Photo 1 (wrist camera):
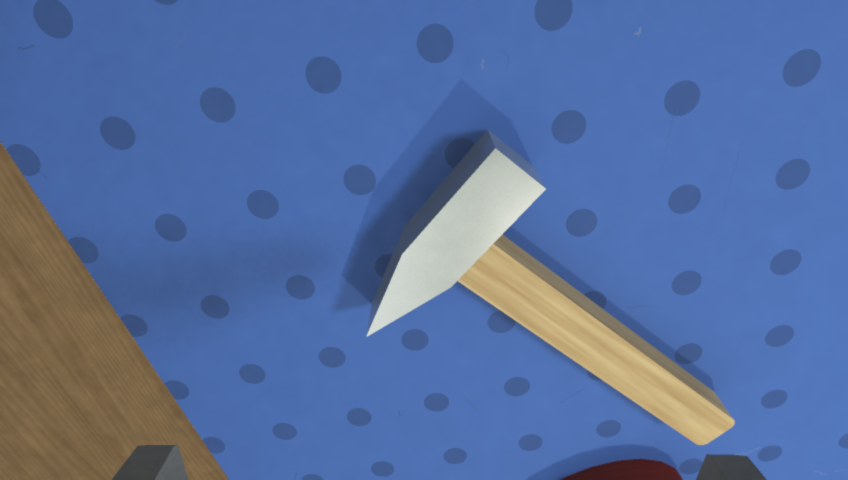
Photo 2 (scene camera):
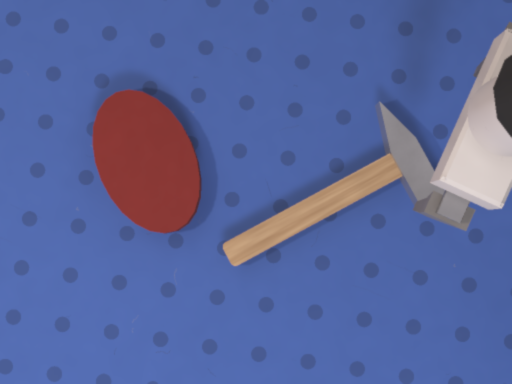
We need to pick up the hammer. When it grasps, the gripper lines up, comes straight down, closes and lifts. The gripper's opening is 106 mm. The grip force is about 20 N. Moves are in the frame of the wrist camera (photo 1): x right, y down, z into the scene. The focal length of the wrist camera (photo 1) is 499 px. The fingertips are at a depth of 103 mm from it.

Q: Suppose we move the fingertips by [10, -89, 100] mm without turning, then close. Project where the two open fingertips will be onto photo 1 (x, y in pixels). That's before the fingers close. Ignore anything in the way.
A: [326, 131] and [587, 137]

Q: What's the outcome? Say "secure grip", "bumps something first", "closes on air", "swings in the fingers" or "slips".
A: slips
